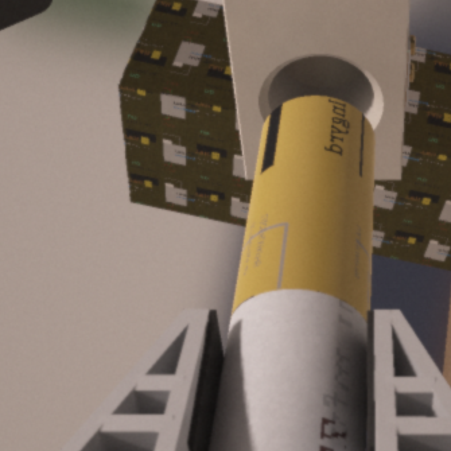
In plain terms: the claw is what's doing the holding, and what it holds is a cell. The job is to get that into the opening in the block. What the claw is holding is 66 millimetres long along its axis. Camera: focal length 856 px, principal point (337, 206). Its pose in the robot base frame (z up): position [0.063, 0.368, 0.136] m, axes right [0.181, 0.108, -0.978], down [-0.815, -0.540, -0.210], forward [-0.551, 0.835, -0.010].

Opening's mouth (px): (321, 105)
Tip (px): (318, 138)
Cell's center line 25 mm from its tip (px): (306, 257)
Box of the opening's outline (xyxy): [267, 61, 374, 144]
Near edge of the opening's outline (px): (323, 61)
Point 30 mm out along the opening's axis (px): (314, 231)
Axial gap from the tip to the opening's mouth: 12.5 mm
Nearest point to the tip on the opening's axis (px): (318, 153)
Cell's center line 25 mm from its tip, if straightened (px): (312, 255)

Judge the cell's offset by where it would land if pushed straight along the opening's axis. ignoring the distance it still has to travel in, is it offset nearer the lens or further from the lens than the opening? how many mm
nearer the lens, 3.3 mm

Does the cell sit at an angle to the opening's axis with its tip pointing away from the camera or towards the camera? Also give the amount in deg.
1° towards

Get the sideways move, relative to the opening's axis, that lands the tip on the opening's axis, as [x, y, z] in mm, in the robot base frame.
[-3.2, 0.7, -0.4]

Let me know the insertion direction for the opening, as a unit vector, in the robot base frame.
[0.20, 0.97, 0.12]

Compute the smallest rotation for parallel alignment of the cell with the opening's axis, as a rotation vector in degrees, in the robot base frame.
[2, -1, 1]

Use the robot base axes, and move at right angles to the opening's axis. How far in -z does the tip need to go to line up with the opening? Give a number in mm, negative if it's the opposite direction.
0.4

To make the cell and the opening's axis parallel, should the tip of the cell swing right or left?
Left

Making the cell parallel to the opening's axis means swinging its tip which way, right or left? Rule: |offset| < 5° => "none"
none
